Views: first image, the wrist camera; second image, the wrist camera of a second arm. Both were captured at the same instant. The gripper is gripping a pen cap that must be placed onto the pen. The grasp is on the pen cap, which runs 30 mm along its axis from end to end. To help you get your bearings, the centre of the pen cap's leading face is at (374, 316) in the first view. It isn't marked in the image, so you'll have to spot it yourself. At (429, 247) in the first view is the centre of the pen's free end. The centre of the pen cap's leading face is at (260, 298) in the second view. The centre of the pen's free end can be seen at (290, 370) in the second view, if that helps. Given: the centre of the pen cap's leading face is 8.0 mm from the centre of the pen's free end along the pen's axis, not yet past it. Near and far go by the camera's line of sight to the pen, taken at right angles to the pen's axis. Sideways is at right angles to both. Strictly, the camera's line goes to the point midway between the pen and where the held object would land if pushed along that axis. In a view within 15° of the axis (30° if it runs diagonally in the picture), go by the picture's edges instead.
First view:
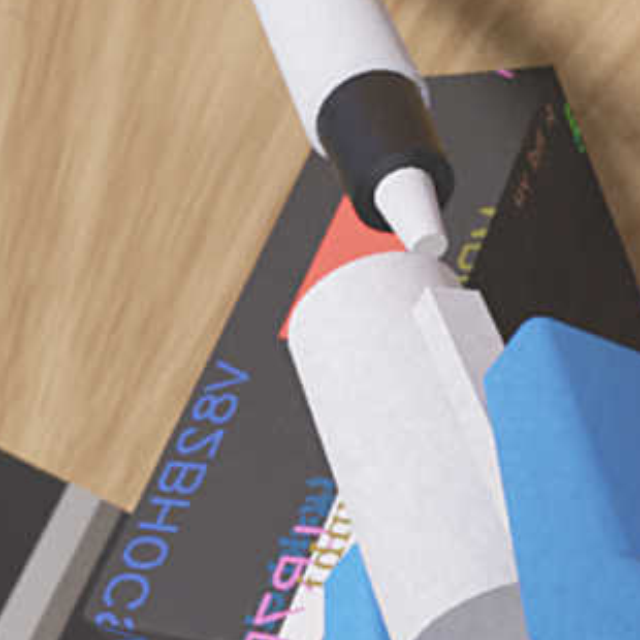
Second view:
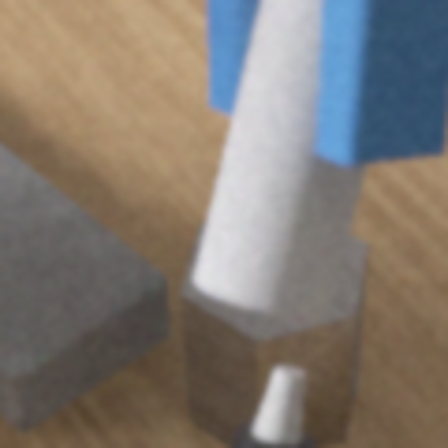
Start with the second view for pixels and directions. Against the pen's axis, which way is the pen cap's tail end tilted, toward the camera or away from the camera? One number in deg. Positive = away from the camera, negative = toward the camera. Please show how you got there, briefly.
If it were straight, the pen cap would be seen about 80° from end-on
It's seen about 79° from end-on
Its tail end leans 80 - 79 = 1° toward the camera, so its leading end points away from the camera
=> -1
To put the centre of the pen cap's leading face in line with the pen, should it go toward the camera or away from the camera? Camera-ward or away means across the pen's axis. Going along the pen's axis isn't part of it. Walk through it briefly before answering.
The second view: leading end at (260, 298), pen at (290, 370)
The first view: leading end at (374, 316), pen at (429, 247)
Let g be the gap along the axis, d the offset away from the second view's camera, and s the offset to the right in the second view
s ≈ -4.6 mm
In the second view it looks 6.6 mm out along the axis: 0.97 g + 0.22 d = 6.6
In the first view it looks -6.0 mm across the axis (right is positive): 0.98 d + 0.18 s = -6.0
Solving: g = 8.0 mm, d = -5.3 mm
=> away
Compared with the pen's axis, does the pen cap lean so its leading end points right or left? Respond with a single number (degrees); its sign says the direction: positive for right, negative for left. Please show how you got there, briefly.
Leading end at (260, 298)
20 mm back along its center line: (310, 103)
If it were straight, that would be at (300, 100)
The difference has a component of 10.8 px right
At about 10.19 px/mm, that's 10.8 / 10.19 = 1.1 mm
Its tail end leans asin(1.1 / 20) = 3° that way, so its leading end points left
=> -3
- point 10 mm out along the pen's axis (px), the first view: (466, 329)
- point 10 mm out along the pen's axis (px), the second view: (310, 279)
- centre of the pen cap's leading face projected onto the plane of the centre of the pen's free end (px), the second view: (245, 372)
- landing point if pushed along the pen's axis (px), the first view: (348, 250)
